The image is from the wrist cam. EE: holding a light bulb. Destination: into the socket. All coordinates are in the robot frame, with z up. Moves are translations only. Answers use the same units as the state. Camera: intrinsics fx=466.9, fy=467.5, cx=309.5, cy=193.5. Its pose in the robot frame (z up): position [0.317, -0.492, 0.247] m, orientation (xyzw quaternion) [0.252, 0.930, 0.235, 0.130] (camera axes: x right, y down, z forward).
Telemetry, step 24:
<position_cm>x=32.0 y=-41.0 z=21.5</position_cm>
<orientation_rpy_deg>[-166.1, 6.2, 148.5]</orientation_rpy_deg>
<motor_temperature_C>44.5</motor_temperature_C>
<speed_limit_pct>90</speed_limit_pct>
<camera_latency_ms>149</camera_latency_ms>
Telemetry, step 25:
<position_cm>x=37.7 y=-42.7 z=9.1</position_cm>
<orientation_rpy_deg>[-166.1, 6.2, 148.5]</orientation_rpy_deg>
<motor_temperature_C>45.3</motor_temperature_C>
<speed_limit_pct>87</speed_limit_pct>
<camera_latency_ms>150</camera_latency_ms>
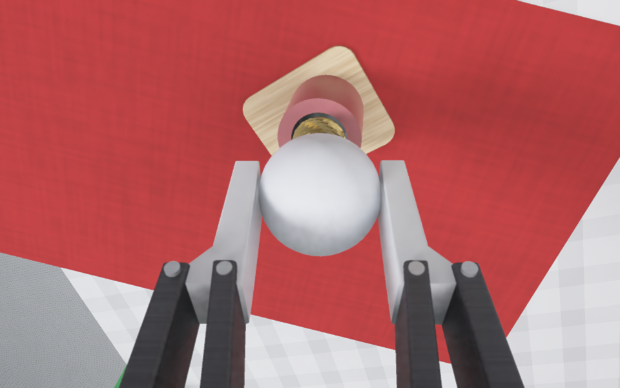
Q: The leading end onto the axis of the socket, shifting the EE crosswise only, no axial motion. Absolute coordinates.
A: x=37.7 y=-42.7 z=9.1
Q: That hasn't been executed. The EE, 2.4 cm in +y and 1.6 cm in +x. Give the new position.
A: x=39.3 y=-40.3 z=9.1
